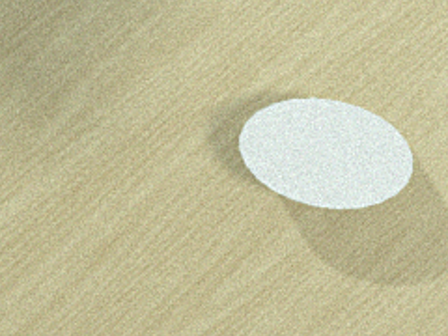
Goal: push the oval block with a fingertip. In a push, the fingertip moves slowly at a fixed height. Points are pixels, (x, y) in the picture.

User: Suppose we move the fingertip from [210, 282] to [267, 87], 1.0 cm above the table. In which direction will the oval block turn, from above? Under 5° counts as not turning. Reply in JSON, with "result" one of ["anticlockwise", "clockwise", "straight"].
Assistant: {"result": "clockwise"}
